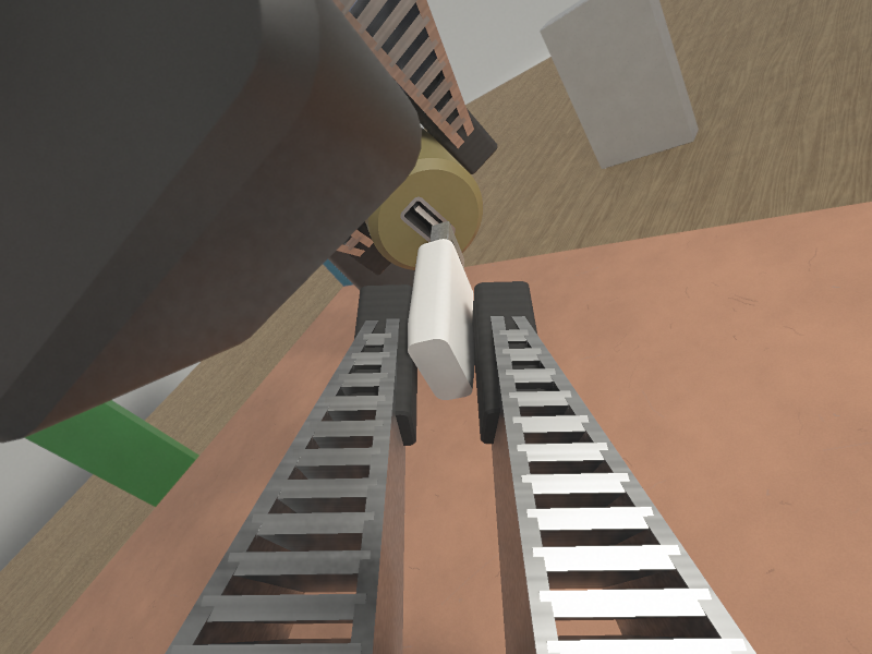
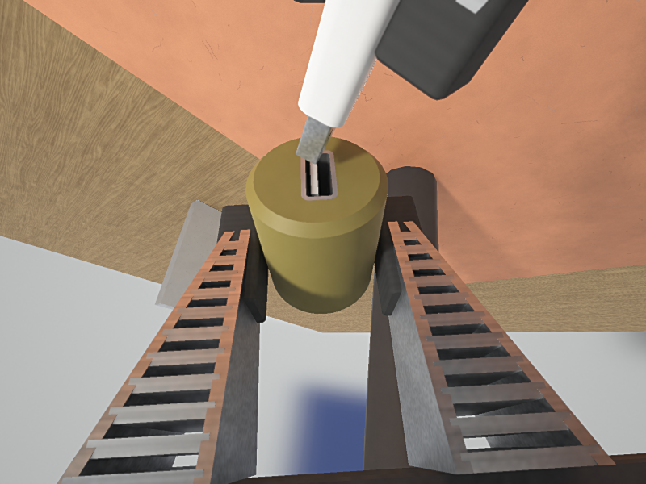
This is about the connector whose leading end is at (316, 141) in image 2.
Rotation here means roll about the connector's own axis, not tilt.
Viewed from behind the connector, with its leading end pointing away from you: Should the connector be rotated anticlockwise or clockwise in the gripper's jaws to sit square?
Clockwise

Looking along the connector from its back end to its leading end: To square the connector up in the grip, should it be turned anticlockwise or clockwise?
Clockwise
